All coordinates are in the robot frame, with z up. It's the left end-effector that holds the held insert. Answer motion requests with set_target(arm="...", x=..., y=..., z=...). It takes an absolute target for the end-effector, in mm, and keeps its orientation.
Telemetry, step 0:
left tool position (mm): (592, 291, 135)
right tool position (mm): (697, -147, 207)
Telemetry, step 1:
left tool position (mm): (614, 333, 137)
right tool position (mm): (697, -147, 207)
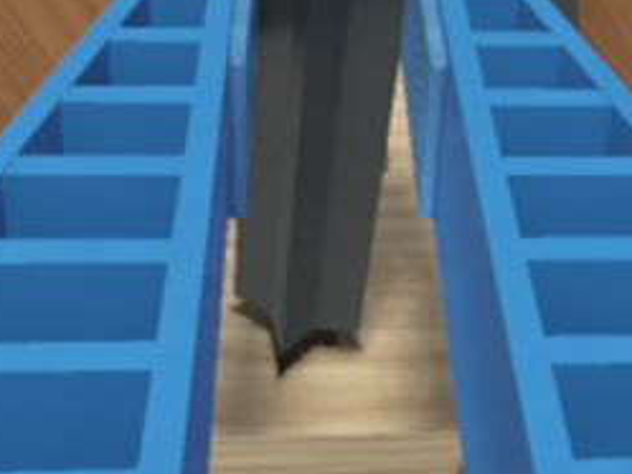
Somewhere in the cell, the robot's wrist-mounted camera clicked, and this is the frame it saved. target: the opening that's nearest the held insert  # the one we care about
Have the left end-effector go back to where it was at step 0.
set_target(arm="left", x=592, y=291, z=135)
